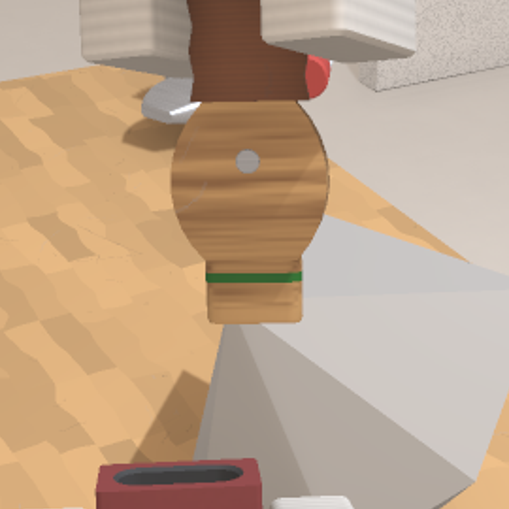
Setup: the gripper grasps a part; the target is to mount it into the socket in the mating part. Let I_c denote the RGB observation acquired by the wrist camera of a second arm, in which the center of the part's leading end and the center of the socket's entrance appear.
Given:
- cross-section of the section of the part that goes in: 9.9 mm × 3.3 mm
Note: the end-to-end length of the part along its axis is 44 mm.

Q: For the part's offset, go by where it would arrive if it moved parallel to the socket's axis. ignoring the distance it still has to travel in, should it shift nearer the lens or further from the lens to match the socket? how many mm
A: nearer the lens, 16 mm
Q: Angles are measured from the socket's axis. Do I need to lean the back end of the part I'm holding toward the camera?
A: Yes.
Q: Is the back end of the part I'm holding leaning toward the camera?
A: No.
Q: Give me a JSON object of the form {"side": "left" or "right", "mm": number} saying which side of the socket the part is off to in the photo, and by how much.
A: {"side": "right", "mm": 8}
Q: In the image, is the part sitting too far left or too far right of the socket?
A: Right
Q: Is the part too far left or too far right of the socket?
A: right
